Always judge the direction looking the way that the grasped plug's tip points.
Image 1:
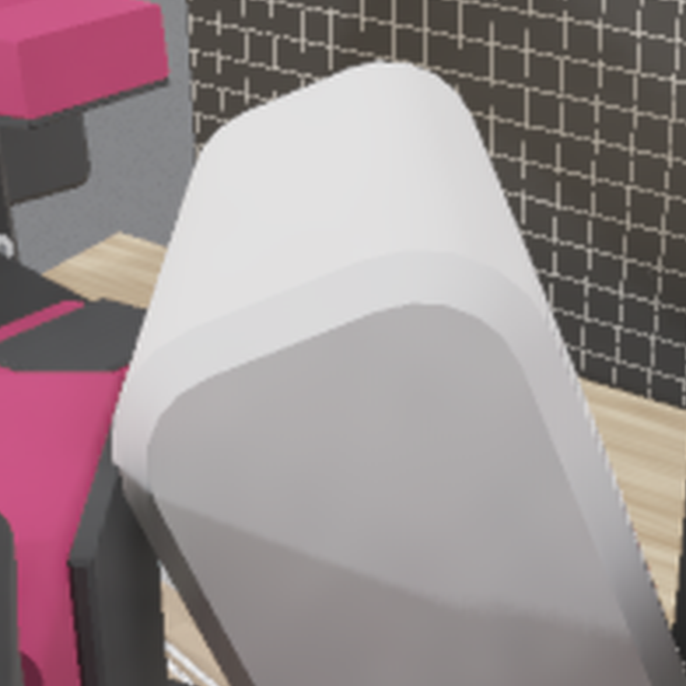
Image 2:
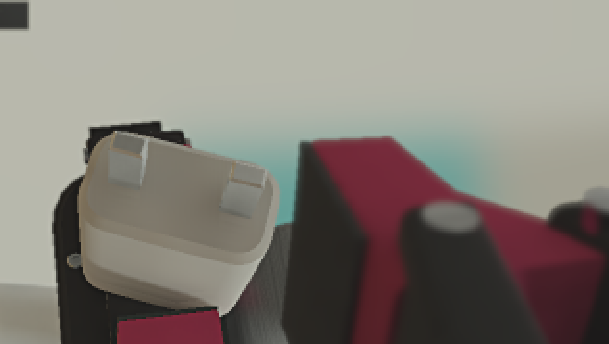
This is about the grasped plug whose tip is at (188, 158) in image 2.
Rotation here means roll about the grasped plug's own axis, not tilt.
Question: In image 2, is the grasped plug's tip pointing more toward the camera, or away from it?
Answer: Toward
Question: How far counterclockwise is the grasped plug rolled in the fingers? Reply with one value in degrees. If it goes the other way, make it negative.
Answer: 22
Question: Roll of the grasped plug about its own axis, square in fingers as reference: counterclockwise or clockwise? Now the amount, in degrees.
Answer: 22 deg counterclockwise
